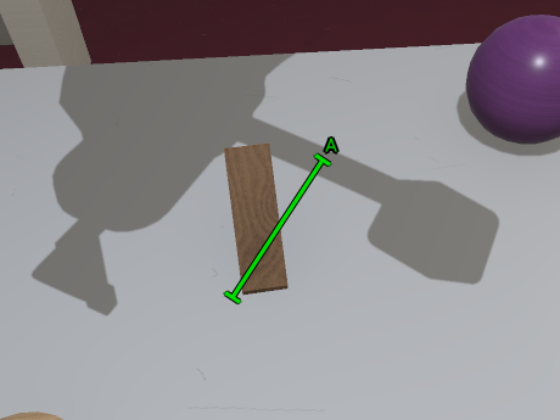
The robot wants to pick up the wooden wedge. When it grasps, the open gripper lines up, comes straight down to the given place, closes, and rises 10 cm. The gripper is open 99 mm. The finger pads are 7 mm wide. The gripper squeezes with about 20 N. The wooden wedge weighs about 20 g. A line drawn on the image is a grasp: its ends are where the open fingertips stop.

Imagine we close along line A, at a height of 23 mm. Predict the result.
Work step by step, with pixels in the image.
Open fingertips: (232, 297) and (322, 159)
Way in: clear.
The fingers overlap it by 4 mm from their tips.
They meet a corner or a slope.
That's too steep for friction to hold.
Answer: It slips out of the fingers as they lift.
